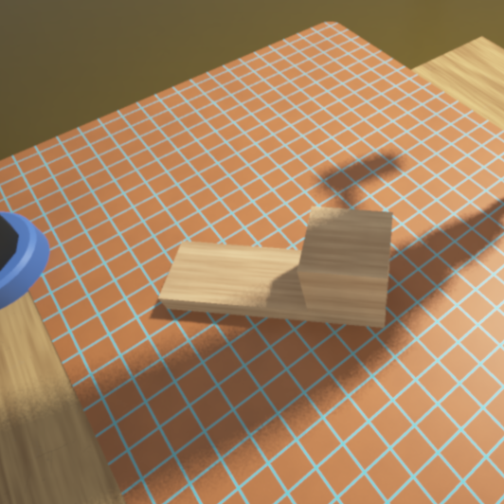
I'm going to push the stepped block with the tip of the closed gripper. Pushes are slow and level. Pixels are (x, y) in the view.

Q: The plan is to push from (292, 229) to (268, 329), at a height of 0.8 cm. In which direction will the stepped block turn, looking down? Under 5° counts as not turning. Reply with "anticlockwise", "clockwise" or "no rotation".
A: anticlockwise
